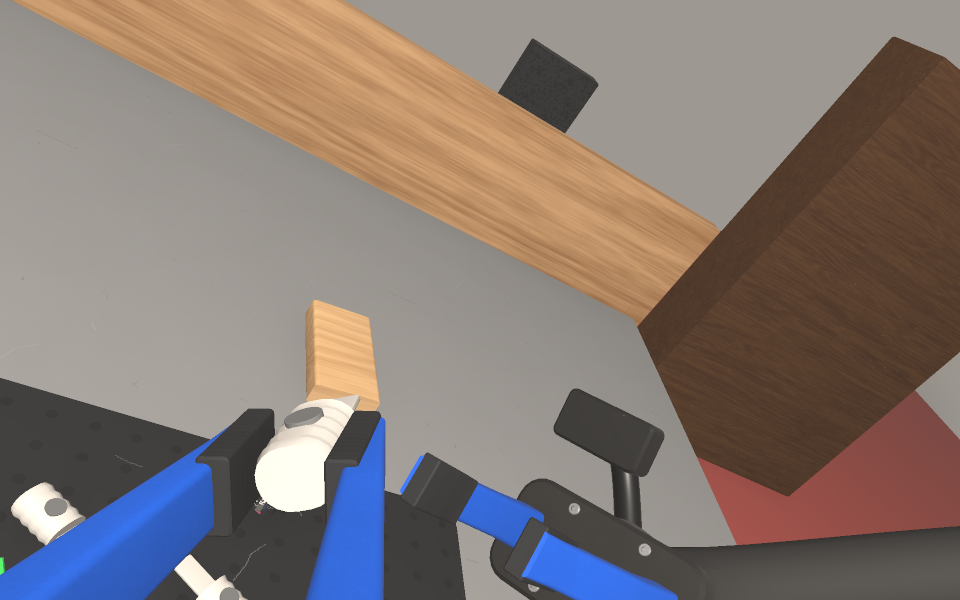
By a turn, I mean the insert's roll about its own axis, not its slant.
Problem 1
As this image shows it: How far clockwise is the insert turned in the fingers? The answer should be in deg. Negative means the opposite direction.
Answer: -13.0
